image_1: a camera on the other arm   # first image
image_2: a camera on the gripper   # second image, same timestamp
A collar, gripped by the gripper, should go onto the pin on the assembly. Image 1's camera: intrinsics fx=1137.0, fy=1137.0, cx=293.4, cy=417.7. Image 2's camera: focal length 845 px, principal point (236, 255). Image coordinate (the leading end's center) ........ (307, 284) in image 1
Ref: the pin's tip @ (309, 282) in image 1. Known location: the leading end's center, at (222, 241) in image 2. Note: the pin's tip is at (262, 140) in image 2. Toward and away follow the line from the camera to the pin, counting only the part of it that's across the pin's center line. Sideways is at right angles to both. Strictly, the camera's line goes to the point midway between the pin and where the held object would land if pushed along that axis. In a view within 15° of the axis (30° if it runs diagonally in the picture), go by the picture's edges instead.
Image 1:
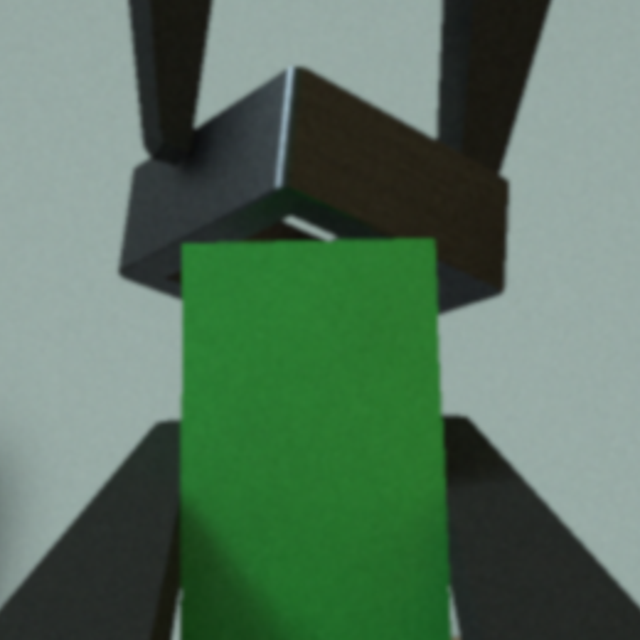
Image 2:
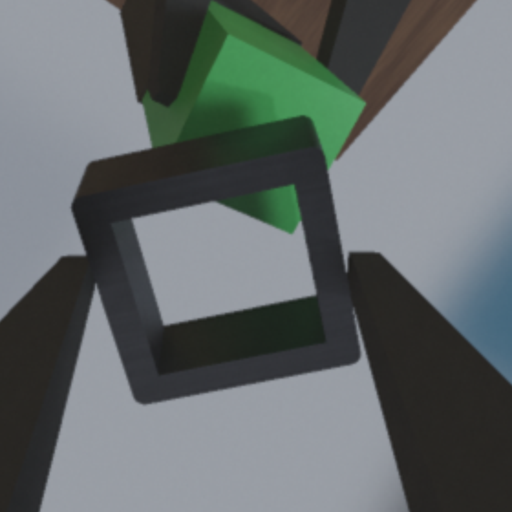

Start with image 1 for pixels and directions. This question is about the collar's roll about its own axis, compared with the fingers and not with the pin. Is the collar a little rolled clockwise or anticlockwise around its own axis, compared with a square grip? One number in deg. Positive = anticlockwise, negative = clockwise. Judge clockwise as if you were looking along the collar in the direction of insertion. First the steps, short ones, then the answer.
Across its leading end, its midline runs from (188, 235) to (409, 326)
Square in the fingers, that would run from (174, 245) to (426, 319)
So it's rolled about 12° anticlockwise
So: 12

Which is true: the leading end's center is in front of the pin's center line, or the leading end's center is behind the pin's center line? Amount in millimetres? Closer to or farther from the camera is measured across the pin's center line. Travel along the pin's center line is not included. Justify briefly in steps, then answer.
Image 1: leading end at (307, 284), pin at (309, 282)
Image 2: leading end at (222, 241), pin at (262, 140)
Let g be the gap along the axis, d the offset away from image 1's camera, and s the offset to the right in image 1
s ≈ -0.2 mm
In image 1 it looks -0.2 mm out along the axis: 0.95 g - 0.32 d = -0.2
In image 2 it looks -12.3 mm across the axis (right is positive): -0.85 d - 0.52 s = -12.3
Solving: g = 4.7 mm, d = 14.6 mm
So: 14.6 mm behind

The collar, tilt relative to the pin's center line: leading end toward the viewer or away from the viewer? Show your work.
Leading end at (307, 284)
10 mm back along its center line: (315, 202)
If it were straight, that would be at (305, 199)
The difference has a component of 2.9 px away from the viewer
At about 3.51 px/mm, that's 2.9 / 3.51 = 0.8 mm
Its rear end leans asin(0.8 / 10) = 5° that way, so its leading end points toward the viewer
So: toward

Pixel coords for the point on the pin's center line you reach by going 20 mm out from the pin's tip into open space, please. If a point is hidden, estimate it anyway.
(305, 92)

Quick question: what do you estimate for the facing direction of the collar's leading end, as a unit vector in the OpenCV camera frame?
[-0.09, 0.95, -0.28]

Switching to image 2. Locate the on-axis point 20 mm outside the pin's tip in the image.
(292, 188)

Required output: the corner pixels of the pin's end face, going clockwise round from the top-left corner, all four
(228, 34), (366, 102), (292, 234), (158, 177)

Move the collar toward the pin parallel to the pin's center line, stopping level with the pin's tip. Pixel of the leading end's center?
(217, 228)

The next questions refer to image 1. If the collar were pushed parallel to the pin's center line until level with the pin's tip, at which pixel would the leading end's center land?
(307, 325)

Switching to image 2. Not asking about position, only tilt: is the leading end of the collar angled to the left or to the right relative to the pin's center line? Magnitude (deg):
8° right

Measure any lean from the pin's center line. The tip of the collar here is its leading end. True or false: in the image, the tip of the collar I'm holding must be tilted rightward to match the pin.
False
